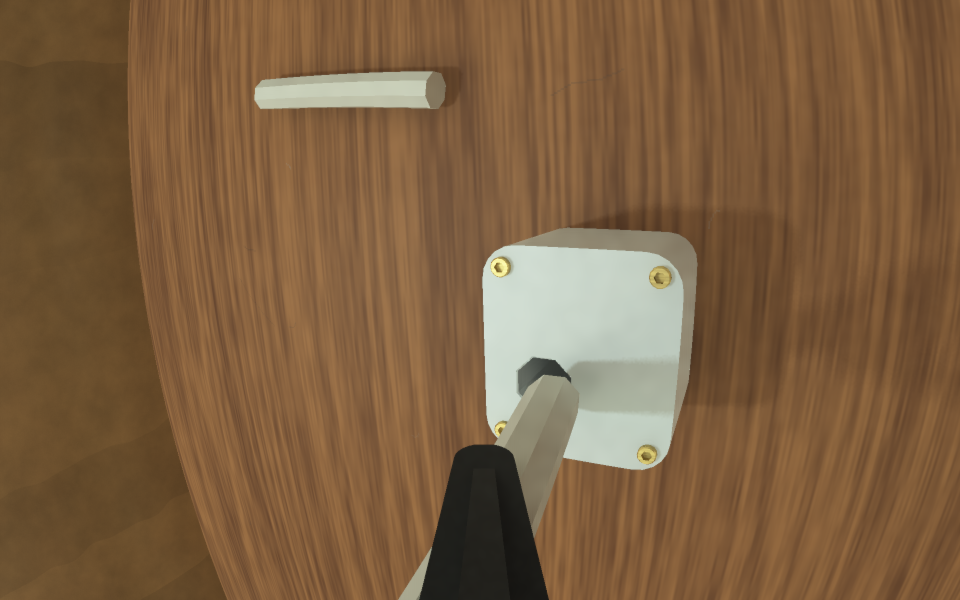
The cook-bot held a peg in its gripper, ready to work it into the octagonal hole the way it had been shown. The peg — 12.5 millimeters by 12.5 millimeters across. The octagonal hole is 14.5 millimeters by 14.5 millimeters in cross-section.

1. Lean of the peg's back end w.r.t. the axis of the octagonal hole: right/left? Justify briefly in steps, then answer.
Tip at (552, 399)
30 mm back along its center line: (523, 463)
If it were straight, that would be at (500, 458)
The difference has a component of 23.1 px right
At about 4.91 px/mm, that's 23.1 / 4.91 = 4.7 mm
Its back end leans asin(4.7 / 30) = 9° that way, so its tip points left
Final answer: Right
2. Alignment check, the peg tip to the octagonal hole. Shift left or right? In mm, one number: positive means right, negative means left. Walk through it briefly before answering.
Tip at (552, 399), octagonal hole at (543, 385)
Gap along the axis ≈ 8.4 mm
Pushed straight in, it lands at (563, 387)
Its miss has a component of 20.7 px right
Scale that way ≈ 3.74 px/mm
Offset = 20.7 / 3.74 = 5.5 mm
Final answer: -5.5
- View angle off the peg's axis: 27°
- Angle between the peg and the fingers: 17°
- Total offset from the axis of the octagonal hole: 5.6 mm
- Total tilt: 9°
